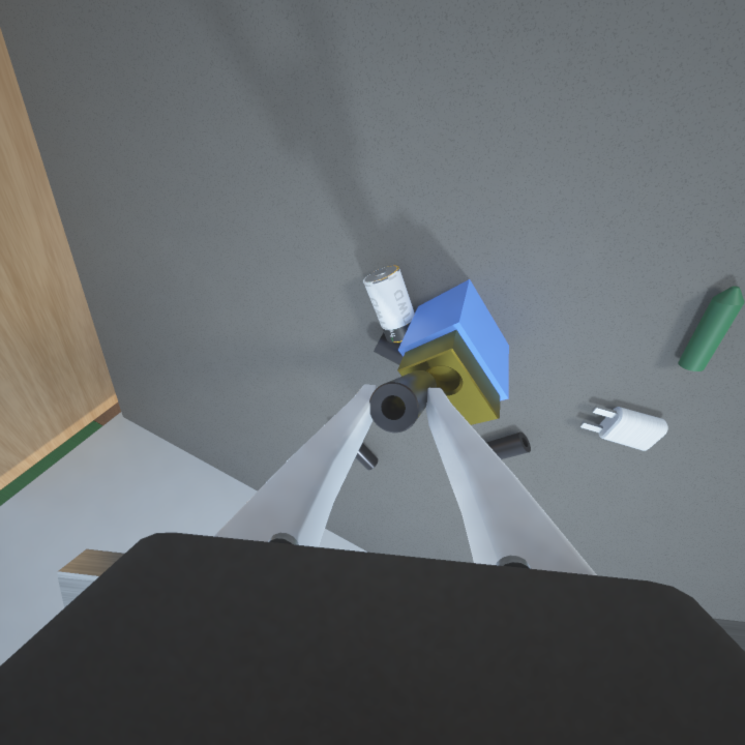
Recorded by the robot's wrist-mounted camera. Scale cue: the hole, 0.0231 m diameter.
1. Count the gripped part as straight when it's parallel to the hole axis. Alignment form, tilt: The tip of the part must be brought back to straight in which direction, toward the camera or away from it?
The tip must be brought back 34° toward the camera.
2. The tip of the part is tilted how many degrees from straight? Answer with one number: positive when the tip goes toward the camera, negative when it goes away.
-34°
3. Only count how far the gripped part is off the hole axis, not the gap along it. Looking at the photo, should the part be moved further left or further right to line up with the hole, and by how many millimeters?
Further right, 14 mm
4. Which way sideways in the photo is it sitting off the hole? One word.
left
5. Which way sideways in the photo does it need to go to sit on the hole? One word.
right
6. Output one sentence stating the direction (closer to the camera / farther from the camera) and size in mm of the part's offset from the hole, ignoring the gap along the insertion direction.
The part is 4 mm farther from the camera.
